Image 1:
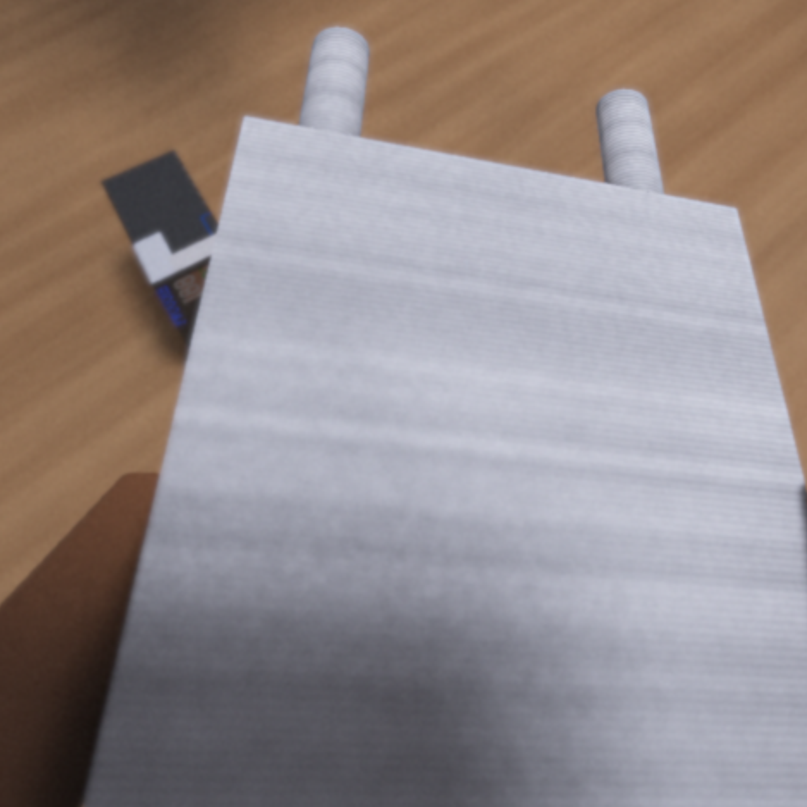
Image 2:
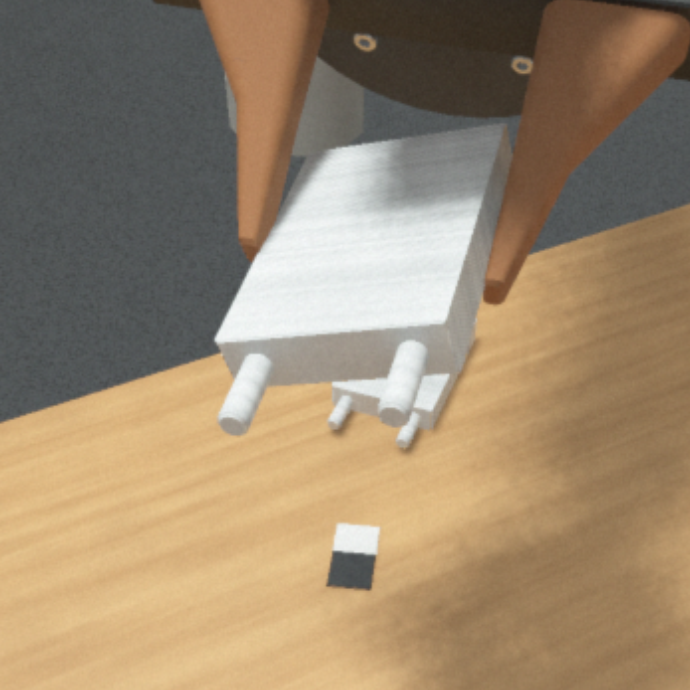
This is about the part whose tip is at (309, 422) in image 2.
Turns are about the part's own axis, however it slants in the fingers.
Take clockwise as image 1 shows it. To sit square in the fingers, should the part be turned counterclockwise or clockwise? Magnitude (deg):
counterclockwise, 17 degrees
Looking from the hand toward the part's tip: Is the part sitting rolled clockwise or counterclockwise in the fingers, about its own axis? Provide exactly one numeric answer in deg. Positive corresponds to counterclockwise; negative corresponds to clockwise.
-17
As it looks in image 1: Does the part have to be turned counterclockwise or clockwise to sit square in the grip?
counterclockwise
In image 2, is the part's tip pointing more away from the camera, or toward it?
toward
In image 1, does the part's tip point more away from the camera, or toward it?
away
